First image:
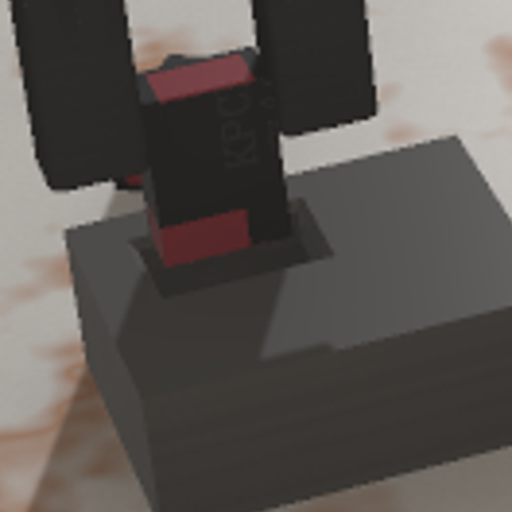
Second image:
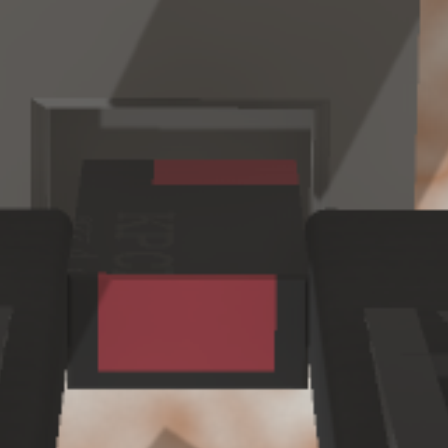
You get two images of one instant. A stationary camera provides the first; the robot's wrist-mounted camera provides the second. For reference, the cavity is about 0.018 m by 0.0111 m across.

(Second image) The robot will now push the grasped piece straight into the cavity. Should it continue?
Yes. It's lined up and straight, so guide it straight in.
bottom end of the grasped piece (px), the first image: [221, 236]
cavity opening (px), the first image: [230, 248]
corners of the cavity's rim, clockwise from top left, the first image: [137, 242], [296, 204], [324, 253], [161, 293]
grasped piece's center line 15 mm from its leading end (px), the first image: [204, 118]
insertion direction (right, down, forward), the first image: [0.06, 0.84, 0.54]
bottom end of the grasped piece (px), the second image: [189, 209]
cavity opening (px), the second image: [180, 191]
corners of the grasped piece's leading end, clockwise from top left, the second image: [83, 158], [295, 159], [293, 260], [83, 260]
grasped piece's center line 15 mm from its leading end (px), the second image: [188, 297]
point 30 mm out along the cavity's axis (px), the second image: [176, 380]
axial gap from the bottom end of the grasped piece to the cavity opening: 0.1 cm
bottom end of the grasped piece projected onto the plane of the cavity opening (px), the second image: [189, 203]
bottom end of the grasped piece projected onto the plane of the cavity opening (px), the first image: [222, 245]
